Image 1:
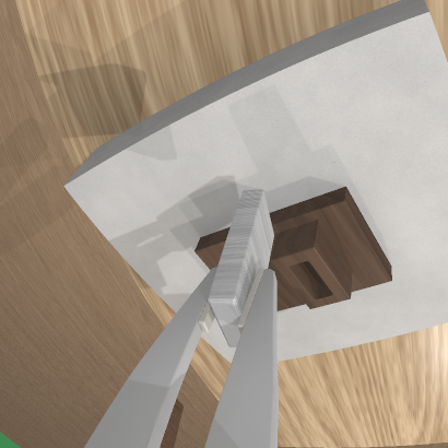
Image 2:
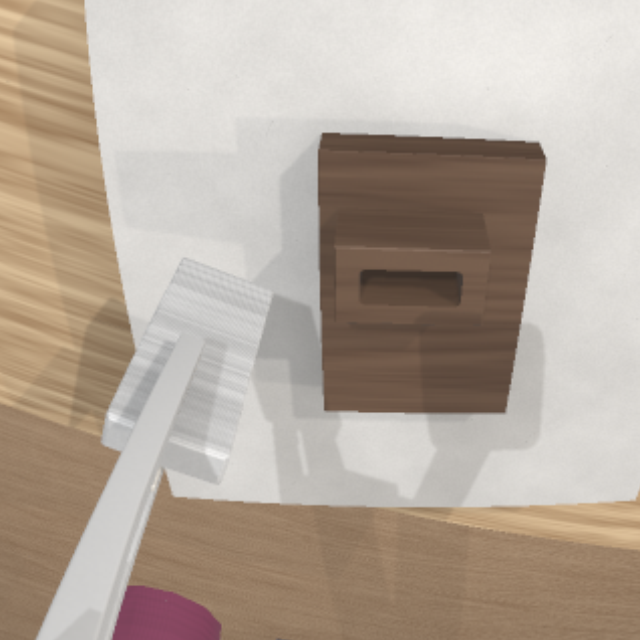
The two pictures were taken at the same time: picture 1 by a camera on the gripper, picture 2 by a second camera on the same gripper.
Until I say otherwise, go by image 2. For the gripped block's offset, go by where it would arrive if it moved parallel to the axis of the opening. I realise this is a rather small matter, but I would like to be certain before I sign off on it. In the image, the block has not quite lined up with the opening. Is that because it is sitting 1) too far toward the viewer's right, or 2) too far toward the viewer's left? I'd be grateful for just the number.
2

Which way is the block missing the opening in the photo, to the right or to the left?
It's missing it to the left.

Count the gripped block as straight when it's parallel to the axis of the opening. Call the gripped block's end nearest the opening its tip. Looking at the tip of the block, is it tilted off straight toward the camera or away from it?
Away

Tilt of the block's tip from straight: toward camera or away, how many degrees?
Away, 3.7°

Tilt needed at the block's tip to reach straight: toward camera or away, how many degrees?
Toward, 3.7°

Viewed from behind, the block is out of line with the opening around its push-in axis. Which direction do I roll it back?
Counterclockwise

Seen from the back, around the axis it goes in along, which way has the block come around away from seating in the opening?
Clockwise

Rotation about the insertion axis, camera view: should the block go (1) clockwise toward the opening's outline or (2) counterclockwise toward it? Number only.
2
